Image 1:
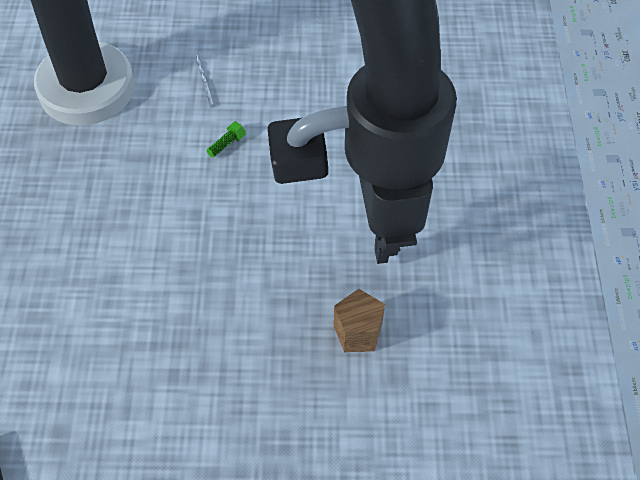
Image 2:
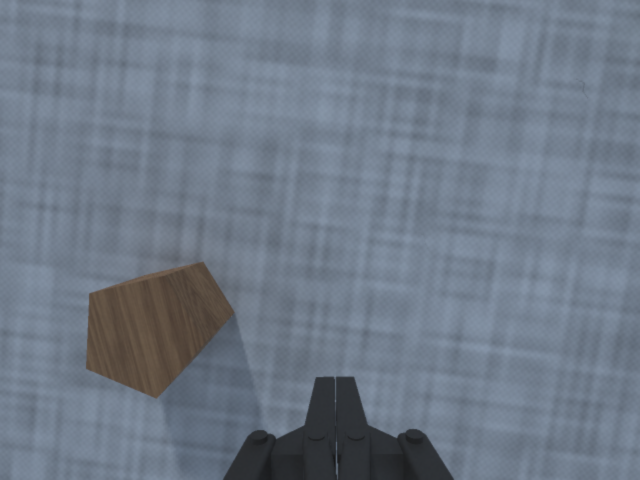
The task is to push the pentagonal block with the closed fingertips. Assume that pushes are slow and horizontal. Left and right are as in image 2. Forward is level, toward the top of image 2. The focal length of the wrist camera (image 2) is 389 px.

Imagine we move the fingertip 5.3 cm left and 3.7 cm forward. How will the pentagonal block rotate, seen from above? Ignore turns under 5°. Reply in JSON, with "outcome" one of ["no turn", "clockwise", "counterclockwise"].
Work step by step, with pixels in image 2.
The push goes from (335, 388) to (192, 289).
In image 2, it goes mostly left.
The center of mass is at (165, 320). Projected to the push's height, it's at (171, 315).
The push's line passes above the center of mass.
Pushing left, above the center of mass, turns it counterclockwise.
Answer: {"outcome": "counterclockwise"}

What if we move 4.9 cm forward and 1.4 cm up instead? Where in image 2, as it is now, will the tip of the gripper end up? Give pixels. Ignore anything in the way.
(336, 263)

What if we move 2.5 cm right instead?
(402, 389)
